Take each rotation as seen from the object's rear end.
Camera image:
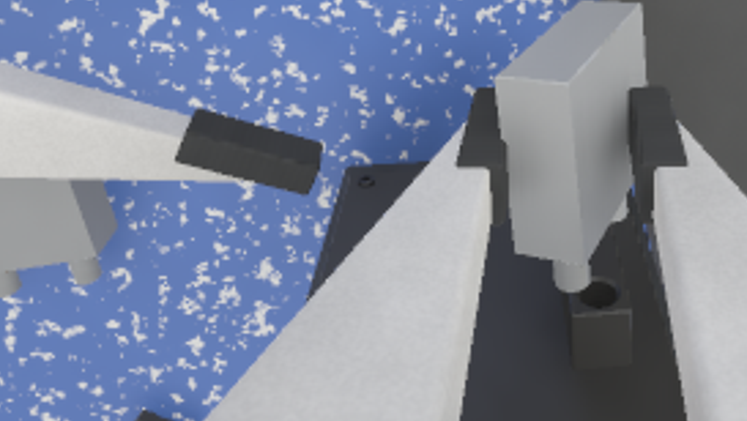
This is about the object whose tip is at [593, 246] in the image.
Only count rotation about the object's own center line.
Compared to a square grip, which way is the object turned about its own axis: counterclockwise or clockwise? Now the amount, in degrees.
clockwise, 22.4°

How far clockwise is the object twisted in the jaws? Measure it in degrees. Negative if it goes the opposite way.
22.4

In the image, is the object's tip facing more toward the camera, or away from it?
away
